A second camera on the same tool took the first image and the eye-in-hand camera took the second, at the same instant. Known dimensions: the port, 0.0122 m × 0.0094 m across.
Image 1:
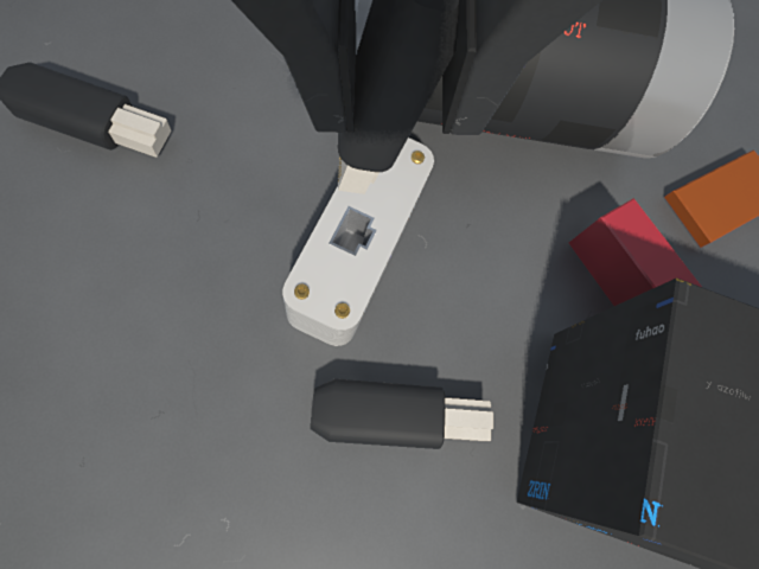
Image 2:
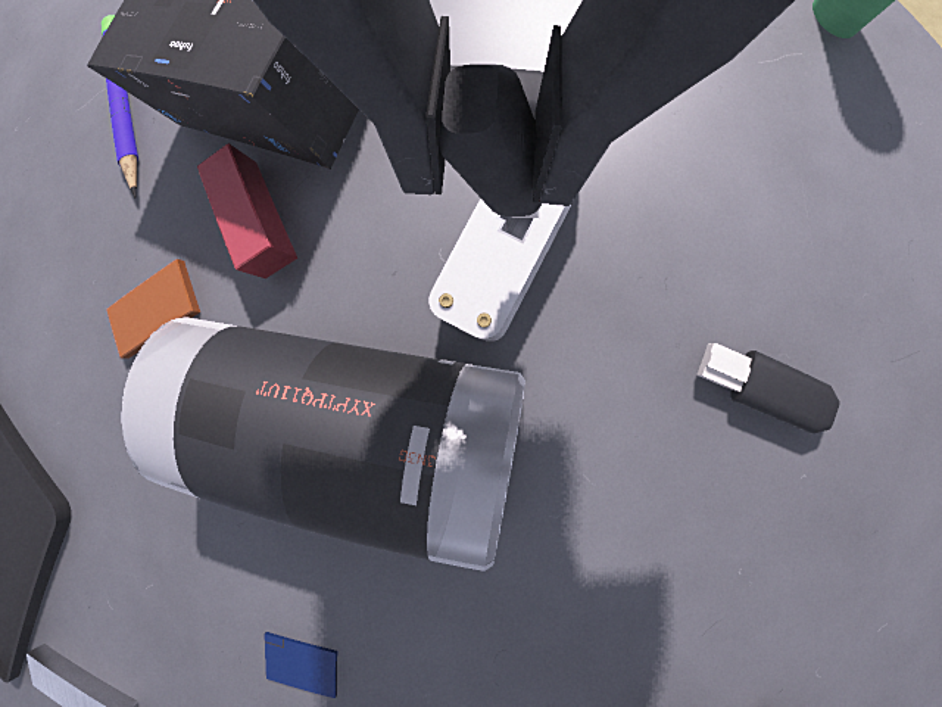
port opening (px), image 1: (351, 230)
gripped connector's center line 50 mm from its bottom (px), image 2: (477, 109)
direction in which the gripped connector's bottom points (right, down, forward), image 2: [0.25, -0.01, 0.97]
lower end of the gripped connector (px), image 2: (527, 195)
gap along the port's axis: 29.9 mm
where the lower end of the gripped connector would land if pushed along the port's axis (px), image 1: (344, 222)
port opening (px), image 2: (520, 217)
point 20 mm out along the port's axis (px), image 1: (357, 199)
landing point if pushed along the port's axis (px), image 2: (528, 225)
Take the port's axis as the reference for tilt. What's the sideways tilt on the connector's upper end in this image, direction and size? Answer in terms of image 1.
Right, 8°
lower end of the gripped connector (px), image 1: (351, 171)
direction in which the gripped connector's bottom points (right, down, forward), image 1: [-0.27, 0.32, 0.91]
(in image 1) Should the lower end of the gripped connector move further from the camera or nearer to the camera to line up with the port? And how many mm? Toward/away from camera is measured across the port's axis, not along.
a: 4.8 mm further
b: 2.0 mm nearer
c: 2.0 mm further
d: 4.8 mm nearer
b
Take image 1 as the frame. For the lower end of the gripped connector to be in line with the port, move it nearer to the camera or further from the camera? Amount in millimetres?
nearer, 2.0 mm
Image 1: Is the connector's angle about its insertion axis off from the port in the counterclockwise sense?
Yes.
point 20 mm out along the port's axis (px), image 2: (518, 197)
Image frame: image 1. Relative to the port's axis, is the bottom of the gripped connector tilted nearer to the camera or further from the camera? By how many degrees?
nearer, 3°
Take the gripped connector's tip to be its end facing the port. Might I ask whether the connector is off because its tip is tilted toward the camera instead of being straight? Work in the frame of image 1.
Yes
